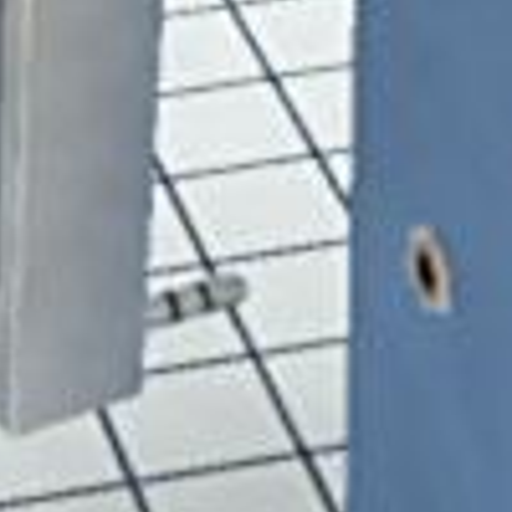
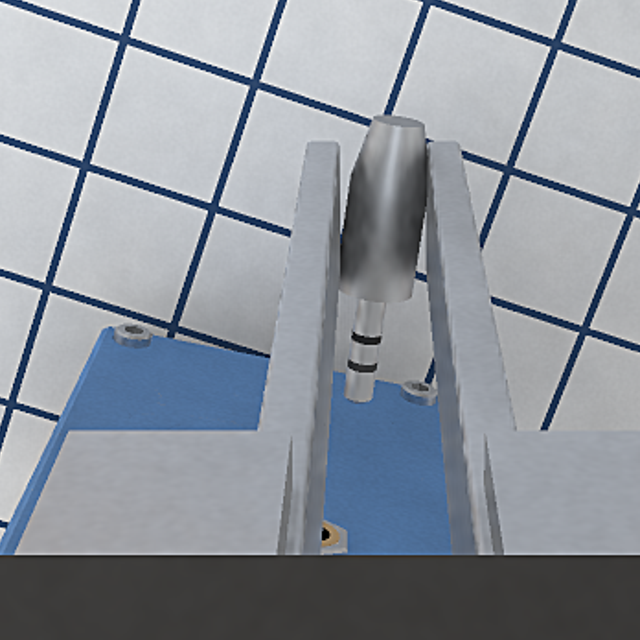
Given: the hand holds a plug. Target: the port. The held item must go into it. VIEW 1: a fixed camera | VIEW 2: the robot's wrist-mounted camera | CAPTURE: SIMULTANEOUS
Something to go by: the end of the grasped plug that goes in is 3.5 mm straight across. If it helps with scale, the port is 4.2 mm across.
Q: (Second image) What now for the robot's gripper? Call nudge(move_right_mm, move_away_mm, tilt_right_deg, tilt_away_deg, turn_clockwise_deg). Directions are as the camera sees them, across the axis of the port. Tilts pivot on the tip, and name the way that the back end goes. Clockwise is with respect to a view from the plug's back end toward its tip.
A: nudge(-1.5, 2.5, 4, 1, 0)

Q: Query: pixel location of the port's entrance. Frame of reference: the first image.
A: (425, 271)

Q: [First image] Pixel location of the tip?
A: (242, 286)

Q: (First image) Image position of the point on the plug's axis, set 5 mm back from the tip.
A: (197, 299)

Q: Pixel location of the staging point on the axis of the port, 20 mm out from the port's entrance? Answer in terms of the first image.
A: (242, 315)

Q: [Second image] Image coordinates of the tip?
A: (357, 399)

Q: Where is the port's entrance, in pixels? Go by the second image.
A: (313, 532)

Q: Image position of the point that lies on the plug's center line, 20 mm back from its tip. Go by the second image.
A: (381, 240)

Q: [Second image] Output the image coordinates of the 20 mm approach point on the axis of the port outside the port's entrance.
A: (347, 385)

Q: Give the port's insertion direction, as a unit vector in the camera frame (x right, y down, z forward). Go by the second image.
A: [-0.22, 0.95, 0.22]

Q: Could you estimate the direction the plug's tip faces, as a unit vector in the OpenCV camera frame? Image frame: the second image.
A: [-0.14, 0.96, 0.23]

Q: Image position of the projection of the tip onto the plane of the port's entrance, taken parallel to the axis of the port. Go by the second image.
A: (323, 544)

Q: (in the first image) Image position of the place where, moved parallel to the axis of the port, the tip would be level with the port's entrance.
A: (420, 243)
